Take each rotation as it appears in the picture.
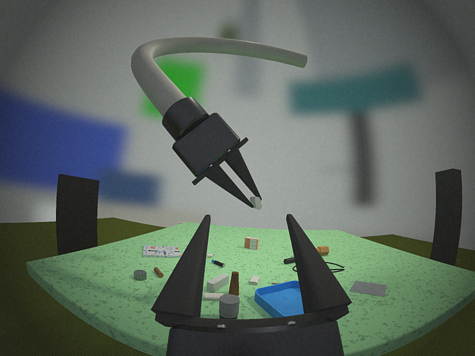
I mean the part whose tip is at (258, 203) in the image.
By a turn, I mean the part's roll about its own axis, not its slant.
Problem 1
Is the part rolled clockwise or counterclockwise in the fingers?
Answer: Clockwise

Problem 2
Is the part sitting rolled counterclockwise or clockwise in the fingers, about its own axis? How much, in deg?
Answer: Clockwise, 29°
